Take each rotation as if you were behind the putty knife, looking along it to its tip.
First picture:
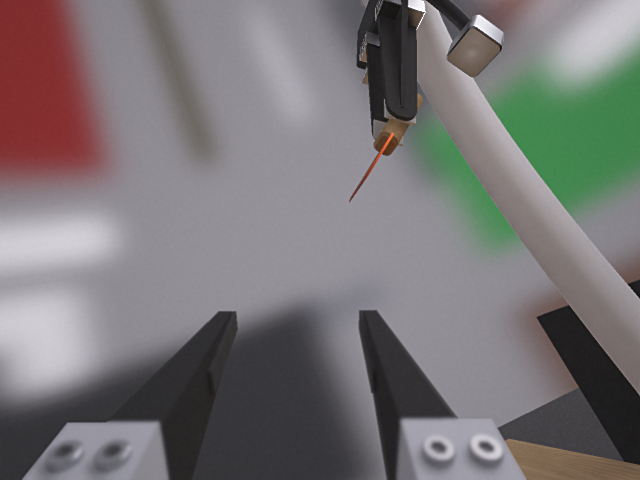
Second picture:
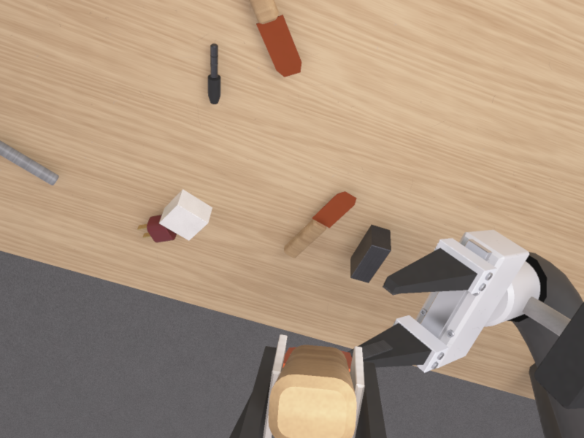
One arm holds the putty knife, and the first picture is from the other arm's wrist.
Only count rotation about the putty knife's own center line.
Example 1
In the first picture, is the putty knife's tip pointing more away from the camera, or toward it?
toward
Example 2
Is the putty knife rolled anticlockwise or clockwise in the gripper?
anticlockwise
